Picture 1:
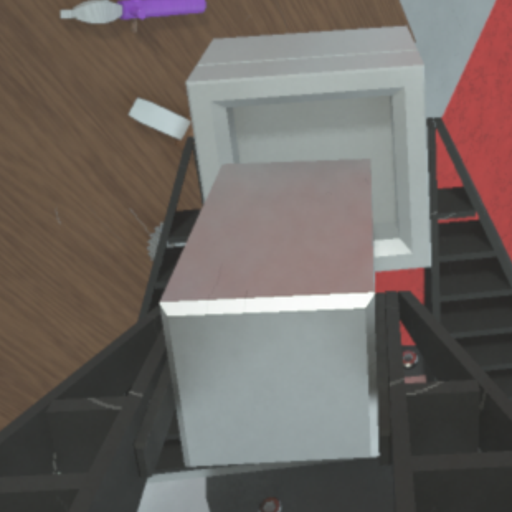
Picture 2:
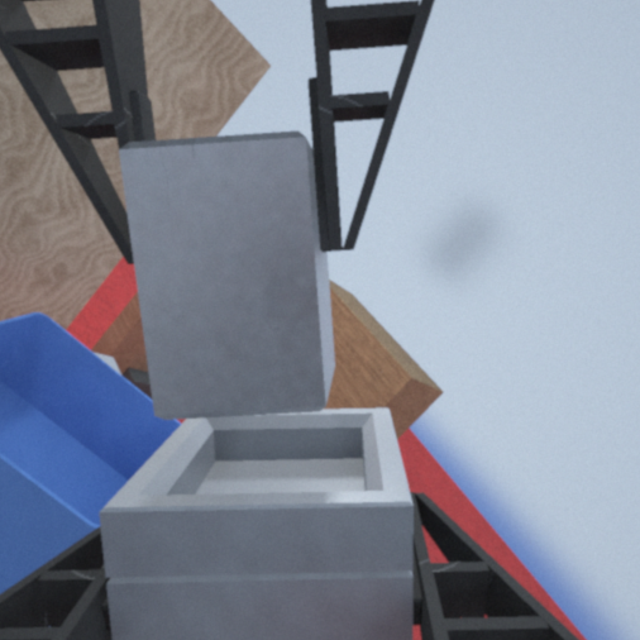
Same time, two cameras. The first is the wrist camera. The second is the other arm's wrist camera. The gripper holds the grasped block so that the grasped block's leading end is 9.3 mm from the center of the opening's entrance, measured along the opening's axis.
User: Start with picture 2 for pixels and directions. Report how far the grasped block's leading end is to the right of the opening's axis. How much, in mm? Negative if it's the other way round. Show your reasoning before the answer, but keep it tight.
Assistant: Leading end at [257, 393], opening at [277, 446]
Gap along the axis ≈ 9.3 mm
Pushed straight in, it lands at [260, 452]
Its miss has a component of 17.3 px left
Scale that way ≈ 6.58 px/mm
Offset = 17.3 / 6.58 = 2.6 mm
Answer: -2.6
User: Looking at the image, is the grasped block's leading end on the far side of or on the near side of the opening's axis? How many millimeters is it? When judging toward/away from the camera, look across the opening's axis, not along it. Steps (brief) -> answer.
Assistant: Picture 2: leading end at [257, 393], opening at [277, 446]
Picture 1: leading end at [302, 223], opening at [316, 181]
Let g be the gap along the axis, d the offset away from picture 2's camera, and s the offset to the right in picture 2
s ≈ -2.6 mm
In picture 2 it looks 7.9 mm out along the axis: 0.93 g + 0.37 d + 0.01 s = 7.9
In picture 1 it looks 6.5 mm out along the axis: 0.45 g - 0.86 d - 0.25 s = 6.5
Solving: g = 9.3 mm, d = -1.9 mm
Answer: near side, 1.9 mm
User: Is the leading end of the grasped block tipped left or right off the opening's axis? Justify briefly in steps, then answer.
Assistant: Leading end at [257, 393]
30 mm back along its center line: [237, 186]
If it were straight, that would be at [247, 185]
The difference has a component of 10.5 px left
At about 7.32 px/mm, that's 10.5 / 7.32 = 1.4 mm
Its rear end leans asin(1.4 / 30) = 3° that way, so its leading end points right
Answer: right
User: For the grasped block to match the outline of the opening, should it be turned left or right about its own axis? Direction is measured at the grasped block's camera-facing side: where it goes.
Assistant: right
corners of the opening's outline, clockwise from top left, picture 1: [224, 112], [393, 99], [400, 244], [244, 258]
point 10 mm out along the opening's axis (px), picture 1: [315, 210]
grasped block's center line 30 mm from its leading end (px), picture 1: [279, 359]
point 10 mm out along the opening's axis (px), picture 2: [275, 384]
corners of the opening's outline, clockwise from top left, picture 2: [212, 419], [362, 416], [367, 483], [159, 488]
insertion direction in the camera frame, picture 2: [0.01, 0.99, 0.17]
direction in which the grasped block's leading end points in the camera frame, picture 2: [0.06, 0.98, 0.17]
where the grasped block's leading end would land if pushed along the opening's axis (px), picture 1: [304, 195]
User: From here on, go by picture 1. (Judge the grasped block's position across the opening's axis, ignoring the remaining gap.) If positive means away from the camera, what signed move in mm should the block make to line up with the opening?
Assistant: -2.6 mm
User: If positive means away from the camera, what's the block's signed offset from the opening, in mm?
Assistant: +2.6 mm
